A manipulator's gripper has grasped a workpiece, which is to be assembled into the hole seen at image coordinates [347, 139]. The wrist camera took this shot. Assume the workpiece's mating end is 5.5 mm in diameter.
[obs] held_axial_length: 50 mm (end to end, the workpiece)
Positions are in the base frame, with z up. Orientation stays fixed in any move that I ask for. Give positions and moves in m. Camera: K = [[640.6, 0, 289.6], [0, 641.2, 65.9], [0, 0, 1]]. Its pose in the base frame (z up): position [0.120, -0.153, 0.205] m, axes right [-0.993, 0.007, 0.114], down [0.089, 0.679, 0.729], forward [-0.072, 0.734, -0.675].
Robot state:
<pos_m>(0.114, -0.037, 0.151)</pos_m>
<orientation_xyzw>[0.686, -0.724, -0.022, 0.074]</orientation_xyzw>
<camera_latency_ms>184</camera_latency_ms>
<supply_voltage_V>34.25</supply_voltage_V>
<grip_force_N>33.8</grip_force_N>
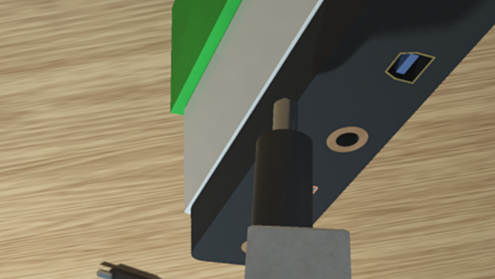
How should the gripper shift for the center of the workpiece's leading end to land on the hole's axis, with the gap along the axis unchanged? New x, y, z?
(0.098, -0.017, 0.151)
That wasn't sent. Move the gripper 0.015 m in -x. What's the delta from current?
(-0.015, 0.000, 0.000)
